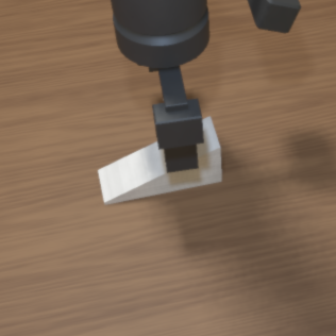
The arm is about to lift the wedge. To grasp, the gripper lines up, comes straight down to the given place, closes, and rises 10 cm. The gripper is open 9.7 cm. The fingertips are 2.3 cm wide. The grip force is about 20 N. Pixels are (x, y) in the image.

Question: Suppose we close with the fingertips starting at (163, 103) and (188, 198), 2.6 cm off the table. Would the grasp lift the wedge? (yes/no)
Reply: yes
